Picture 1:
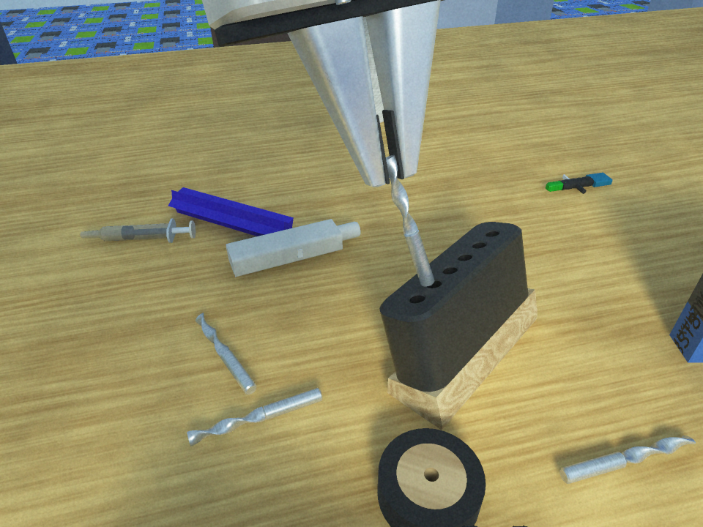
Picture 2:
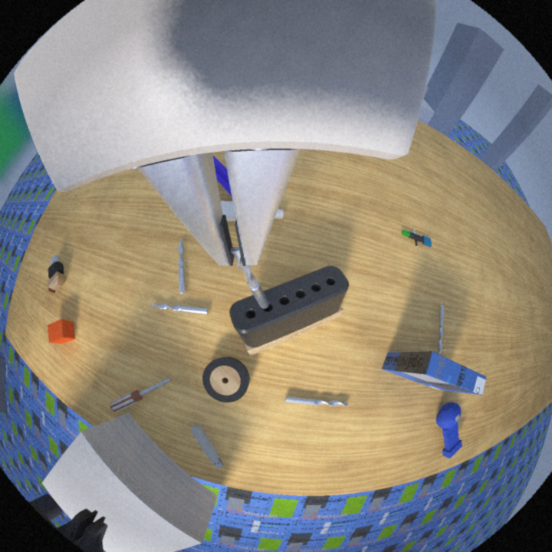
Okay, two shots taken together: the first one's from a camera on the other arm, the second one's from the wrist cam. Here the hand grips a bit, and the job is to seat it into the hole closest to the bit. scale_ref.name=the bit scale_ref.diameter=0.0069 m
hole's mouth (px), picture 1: (433, 283)
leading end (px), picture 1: (427, 283)
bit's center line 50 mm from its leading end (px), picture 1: (398, 192)
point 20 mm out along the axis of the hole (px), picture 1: (426, 246)
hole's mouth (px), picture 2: (267, 307)
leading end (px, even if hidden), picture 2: (264, 304)
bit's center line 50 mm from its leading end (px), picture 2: (244, 267)
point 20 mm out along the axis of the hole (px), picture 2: (264, 293)
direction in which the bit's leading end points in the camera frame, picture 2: [0.18, 0.53, 0.83]
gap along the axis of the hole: 0.5 mm
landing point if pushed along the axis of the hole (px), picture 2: (264, 305)
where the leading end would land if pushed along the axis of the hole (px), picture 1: (428, 284)

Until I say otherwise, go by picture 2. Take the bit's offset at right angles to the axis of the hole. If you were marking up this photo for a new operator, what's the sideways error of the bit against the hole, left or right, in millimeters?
Left, 1.8 mm

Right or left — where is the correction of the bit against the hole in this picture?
Right

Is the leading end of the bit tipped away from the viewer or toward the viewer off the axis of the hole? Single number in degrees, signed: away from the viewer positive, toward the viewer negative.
0

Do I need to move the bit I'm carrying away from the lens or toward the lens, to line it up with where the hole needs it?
I need to move it toward the lens.

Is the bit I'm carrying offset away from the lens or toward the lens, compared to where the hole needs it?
It's offset away from the lens.

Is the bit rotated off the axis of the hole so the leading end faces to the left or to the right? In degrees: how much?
right, 7°

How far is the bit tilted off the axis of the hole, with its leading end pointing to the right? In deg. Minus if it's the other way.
7

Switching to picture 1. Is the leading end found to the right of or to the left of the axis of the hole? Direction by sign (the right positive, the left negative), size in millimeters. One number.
-2.8

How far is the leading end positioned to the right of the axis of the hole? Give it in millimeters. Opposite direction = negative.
-2.8

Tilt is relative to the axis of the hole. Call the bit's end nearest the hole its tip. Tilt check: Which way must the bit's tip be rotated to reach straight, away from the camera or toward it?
The tip must be rotated 5° toward the camera.
